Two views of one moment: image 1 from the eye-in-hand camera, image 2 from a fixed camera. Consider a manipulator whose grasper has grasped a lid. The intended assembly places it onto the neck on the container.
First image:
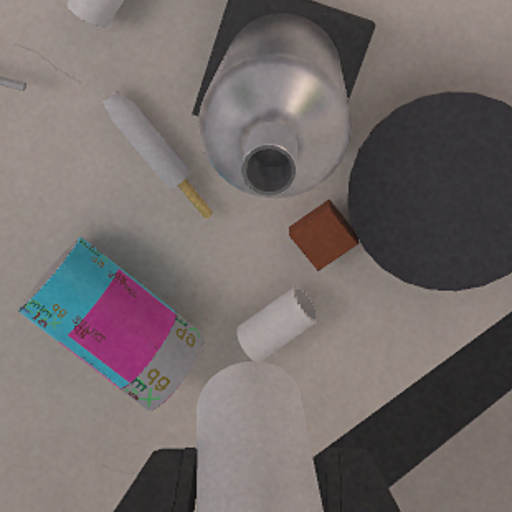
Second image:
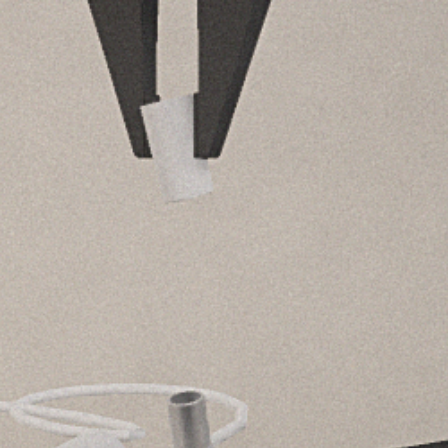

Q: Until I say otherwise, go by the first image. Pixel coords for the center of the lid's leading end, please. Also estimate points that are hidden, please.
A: (249, 405)
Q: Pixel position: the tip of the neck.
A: (268, 170)
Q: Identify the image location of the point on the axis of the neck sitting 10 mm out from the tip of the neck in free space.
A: (266, 187)
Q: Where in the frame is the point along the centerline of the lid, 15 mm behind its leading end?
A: (256, 482)
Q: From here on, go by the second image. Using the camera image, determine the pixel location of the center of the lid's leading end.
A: (188, 196)
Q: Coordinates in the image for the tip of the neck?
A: (185, 397)
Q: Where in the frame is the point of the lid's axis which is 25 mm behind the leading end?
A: (169, 111)
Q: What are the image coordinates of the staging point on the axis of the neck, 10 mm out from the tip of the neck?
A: (180, 368)
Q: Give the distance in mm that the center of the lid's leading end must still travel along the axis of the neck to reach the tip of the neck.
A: 60.0 mm
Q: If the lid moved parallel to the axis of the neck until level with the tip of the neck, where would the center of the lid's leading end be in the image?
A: (213, 381)
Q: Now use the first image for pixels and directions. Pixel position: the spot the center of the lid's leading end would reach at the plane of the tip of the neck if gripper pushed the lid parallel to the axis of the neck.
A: (268, 230)
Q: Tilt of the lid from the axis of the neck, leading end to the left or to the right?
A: Left
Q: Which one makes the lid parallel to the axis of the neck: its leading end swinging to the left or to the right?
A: Right
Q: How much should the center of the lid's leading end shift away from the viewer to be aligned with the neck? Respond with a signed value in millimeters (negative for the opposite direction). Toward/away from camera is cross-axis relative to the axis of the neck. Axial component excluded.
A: -14.6
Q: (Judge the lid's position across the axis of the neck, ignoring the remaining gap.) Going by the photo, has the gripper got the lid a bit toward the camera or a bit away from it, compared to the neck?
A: A bit away from the camera, 14.6 mm.
